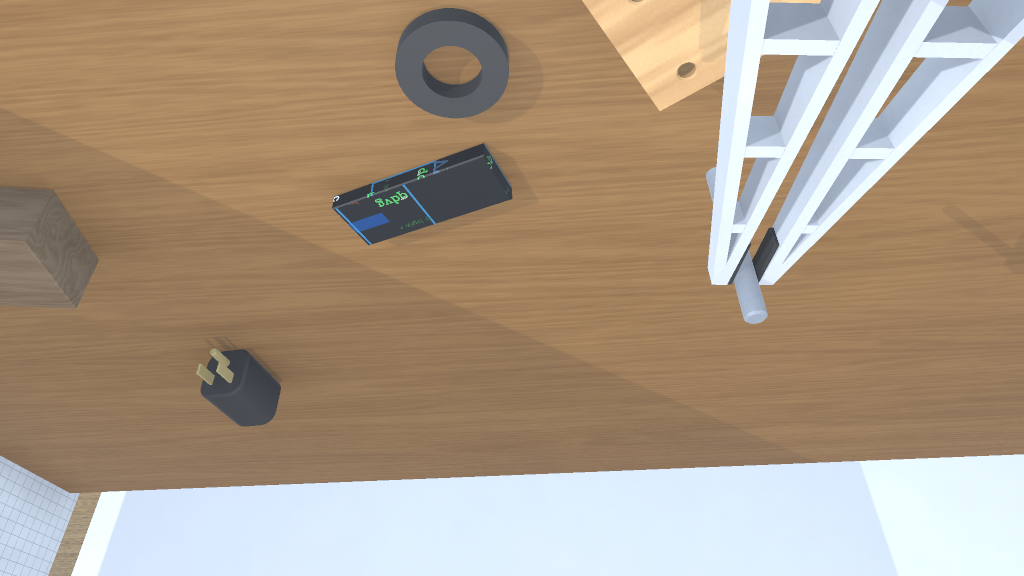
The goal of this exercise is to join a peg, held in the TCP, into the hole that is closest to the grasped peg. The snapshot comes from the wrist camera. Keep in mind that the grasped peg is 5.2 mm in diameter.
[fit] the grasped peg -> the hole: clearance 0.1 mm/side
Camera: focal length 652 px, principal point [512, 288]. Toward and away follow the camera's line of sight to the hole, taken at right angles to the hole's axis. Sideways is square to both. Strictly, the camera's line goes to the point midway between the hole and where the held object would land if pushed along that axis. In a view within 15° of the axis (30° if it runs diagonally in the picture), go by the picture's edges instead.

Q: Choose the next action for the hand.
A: It's lined up and straight, so guide it straight in.

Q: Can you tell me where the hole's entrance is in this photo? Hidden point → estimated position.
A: [687, 71]

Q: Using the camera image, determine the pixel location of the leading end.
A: [715, 172]

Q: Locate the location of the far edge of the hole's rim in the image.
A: [689, 78]

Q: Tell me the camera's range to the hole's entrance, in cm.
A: 22.0 cm

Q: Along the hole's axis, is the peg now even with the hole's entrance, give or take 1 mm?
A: no

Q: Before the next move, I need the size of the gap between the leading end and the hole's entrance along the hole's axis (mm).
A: 44.7 mm

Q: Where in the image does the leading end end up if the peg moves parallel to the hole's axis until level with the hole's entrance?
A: [687, 71]

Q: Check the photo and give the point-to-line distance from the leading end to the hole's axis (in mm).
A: 0.0 mm
